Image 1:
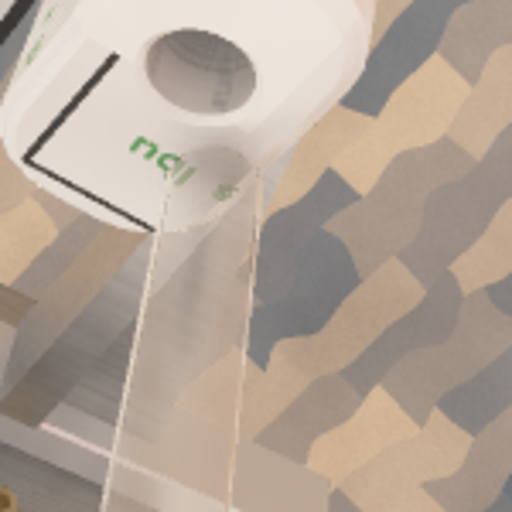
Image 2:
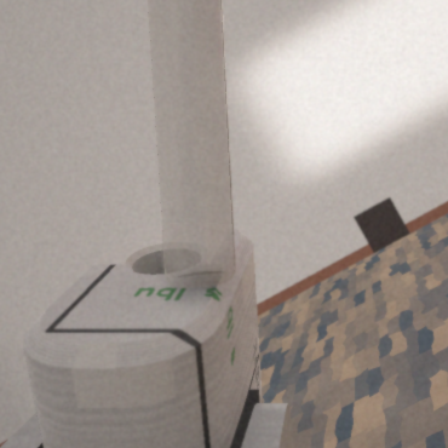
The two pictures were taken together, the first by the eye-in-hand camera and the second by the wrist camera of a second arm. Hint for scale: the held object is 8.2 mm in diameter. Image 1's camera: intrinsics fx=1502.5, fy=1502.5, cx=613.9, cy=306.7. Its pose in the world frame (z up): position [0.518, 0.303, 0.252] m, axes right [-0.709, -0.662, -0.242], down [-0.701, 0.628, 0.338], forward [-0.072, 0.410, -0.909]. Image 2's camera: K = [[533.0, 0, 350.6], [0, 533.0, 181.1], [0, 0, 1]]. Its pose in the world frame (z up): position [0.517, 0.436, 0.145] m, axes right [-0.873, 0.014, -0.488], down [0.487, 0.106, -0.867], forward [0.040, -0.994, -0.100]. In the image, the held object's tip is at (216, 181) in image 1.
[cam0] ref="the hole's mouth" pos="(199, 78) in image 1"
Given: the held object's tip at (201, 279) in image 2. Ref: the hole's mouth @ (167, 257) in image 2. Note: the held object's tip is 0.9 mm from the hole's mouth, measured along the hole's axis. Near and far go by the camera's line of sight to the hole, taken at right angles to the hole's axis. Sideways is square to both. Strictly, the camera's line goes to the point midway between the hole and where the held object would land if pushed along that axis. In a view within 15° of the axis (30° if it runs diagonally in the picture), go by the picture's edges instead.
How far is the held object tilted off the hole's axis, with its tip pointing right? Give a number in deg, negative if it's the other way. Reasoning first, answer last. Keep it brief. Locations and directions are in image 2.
Tip at (201, 279)
20 mm back along its center line: (191, 111)
If it were straight, that would be at (186, 113)
The difference has a component of 6.5 px right
At about 9.21 px/mm, that's 6.5 / 9.21 = 0.7 mm
Its tail end leans asin(0.7 / 20) = 2° that way, so its tip points left
Answer: -2

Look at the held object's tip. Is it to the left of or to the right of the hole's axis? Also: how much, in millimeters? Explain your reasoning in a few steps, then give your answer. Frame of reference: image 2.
Tip at (201, 279), hole at (167, 257)
Gap along the axis ≈ 0.9 mm
Pushed straight in, it lands at (202, 285)
Its miss has a component of 31.9 px right
Scale that way ≈ 8.22 px/mm
Offset = 31.9 / 8.22 = 3.9 mm
Answer: 3.9 mm right

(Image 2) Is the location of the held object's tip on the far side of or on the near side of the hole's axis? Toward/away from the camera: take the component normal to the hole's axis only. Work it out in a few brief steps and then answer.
Image 2: tip at (201, 279), hole at (167, 257)
Image 1: tip at (216, 181), hole at (199, 78)
Let g be the gap along the axis, d the offset away from image 2's camera, and s the offset to the right in image 2
s ≈ 3.9 mm
In image 2 it looks -3.2 mm out along the axis: 0.92 g + 0.39 d - 0.01 s = -3.2
In image 1 it looks 8.1 mm out along the axis: 0.66 g - 0.75 d + 0.02 s = 8.1
Solving: g = 0.8 mm, d = -10.0 mm
Answer: Near side

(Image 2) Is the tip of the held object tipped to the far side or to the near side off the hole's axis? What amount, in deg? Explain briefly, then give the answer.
If it were straight, the held object would be seen about 64° from end-on
It's seen about 75° from end-on
Its tail end leans 75 - 64 = 11° to the far side, so its tip points to the near side
Answer: 11° to the near side
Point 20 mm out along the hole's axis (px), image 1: (151, 252)
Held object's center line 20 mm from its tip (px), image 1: (194, 325)
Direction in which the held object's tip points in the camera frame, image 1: [-0.12, -0.62, 0.78]
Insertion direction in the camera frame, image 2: [0.00, 0.96, 0.29]
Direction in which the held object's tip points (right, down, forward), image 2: [0.03, 0.99, 0.10]
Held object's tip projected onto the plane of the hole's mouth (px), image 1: (217, 174)

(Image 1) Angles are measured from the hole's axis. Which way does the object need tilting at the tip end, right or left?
Right
